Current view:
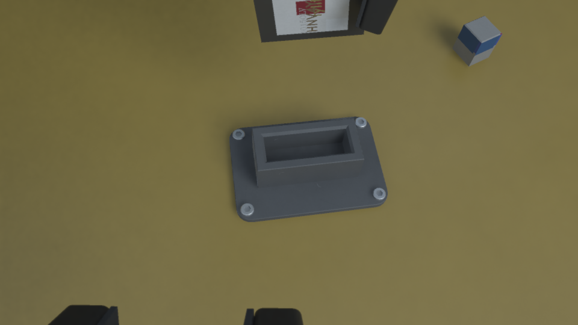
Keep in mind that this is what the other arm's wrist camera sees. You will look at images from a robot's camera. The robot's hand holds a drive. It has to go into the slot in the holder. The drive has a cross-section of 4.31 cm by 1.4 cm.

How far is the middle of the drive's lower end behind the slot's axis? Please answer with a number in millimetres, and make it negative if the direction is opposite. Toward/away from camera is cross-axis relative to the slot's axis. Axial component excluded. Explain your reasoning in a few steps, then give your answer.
Lower end at (311, 26), slot at (307, 143)
Gap along the axis ≈ 60.2 mm
Pushed straight in, it lands at (302, 107)
Its miss has a component of 34.5 px away from the viewer
Scale that way ≈ 1.6 px/mm
Offset = 34.5 / 1.6 = 21.6 mm
Answer: 21.6
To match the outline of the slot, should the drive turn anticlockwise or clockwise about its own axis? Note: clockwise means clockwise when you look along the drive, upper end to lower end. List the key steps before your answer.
Across its lower end, its midline runs from (263, 30) to (359, 22)
Matched to the slot, that would run from (263, 34) to (359, 18)
So it's rolled about 6° clockwise
Answer: Anticlockwise
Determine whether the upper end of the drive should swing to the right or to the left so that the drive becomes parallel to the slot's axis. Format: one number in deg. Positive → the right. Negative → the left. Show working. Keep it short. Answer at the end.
Lower end at (311, 26)
10 mm back along its center line: (310, 10)
If it were straight, that would be at (313, 8)
The difference has a component of 2.4 px to the left
At about 2.44 px/mm, that's 2.4 / 2.44 = 1.0 mm
Its upper end leans asin(1.0 / 10) = 6° that way, so its lower end points to the right
Answer: 6
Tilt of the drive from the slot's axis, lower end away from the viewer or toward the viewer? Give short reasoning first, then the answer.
If it were straight, the drive would be seen about 45° from end-on
It's seen about 39° from end-on
Its upper end leans 45 - 39 = 6° toward the viewer, so its lower end points away from the viewer
Answer: Away
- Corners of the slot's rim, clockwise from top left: (263, 135), (346, 127), (351, 151), (266, 160)
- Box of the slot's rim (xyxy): [263, 127, 351, 160]
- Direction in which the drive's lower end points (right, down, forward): [0.06, 0.40, 0.91]
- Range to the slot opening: 25.3 cm
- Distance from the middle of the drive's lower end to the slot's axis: 22.2 mm
